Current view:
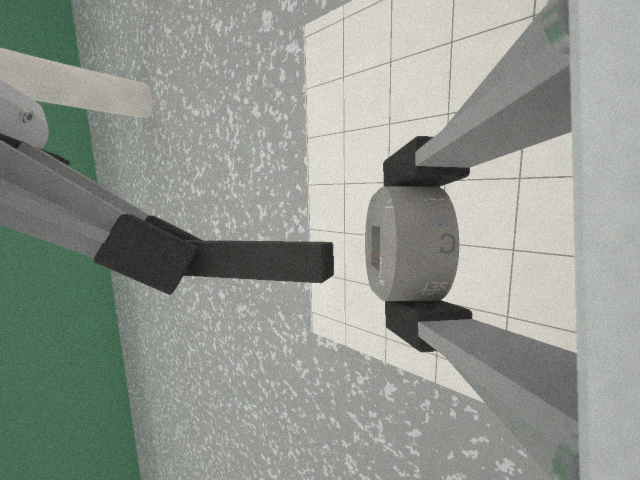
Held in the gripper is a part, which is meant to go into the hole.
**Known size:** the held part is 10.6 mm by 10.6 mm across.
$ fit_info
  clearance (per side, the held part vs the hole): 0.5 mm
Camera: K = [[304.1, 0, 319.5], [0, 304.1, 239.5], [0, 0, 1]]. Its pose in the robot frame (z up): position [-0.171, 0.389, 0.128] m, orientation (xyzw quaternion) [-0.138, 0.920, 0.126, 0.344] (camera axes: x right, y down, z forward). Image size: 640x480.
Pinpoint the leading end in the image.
[329, 261]

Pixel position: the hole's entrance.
[375, 247]

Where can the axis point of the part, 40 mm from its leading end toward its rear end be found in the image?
[211, 257]

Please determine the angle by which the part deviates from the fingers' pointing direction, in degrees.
45°

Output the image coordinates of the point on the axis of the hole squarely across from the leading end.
[330, 247]

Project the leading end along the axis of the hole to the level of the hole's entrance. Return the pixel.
[373, 261]

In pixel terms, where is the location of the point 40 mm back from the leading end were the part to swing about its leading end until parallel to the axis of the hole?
[188, 261]

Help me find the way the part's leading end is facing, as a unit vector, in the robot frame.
[-0.88, -0.25, -0.41]

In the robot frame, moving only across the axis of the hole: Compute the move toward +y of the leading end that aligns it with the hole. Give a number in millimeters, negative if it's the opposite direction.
-5

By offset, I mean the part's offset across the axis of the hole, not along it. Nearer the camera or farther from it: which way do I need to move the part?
Nearer the camera.

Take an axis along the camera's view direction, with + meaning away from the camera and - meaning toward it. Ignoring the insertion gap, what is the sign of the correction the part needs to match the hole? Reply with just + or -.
-

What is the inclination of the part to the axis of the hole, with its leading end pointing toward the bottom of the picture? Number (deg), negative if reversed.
1

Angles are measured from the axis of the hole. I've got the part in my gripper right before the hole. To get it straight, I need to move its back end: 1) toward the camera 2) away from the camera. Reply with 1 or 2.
1

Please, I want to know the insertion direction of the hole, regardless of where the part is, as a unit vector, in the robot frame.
[-0.71, -0.16, -0.68]

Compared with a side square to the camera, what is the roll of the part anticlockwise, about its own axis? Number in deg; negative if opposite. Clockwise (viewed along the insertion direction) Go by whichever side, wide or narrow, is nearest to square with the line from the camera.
-8

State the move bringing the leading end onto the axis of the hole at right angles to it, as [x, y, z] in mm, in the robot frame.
[-0.4, -4.8, 1.5]
